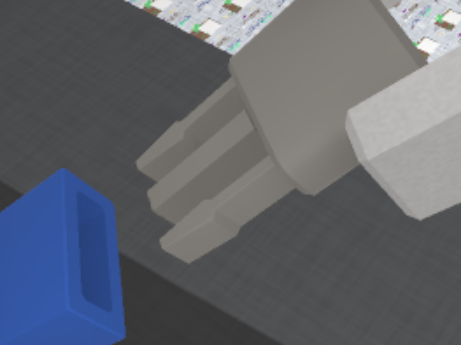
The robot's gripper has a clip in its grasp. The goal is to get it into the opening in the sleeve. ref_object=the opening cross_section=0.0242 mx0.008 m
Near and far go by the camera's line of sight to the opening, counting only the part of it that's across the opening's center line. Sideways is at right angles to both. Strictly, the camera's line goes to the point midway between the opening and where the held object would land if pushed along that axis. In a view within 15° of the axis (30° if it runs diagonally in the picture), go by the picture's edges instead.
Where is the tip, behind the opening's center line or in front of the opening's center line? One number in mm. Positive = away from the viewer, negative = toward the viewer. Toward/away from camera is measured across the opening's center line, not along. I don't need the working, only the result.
5.5
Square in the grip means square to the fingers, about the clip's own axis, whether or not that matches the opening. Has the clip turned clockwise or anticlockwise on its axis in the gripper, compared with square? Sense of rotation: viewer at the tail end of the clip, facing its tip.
Clockwise
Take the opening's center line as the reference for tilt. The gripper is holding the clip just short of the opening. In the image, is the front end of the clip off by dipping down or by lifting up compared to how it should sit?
down
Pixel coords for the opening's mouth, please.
[93, 249]
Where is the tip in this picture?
[161, 210]
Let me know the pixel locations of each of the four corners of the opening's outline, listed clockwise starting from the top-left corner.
[76, 188], [104, 208], [112, 315], [81, 298]
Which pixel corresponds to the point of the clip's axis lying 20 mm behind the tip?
[256, 134]
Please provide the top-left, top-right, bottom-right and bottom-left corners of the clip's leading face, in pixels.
[135, 160], [161, 177], [189, 264], [162, 249]
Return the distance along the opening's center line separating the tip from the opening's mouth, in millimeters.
12.6
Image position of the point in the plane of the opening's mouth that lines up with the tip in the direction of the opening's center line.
[107, 243]
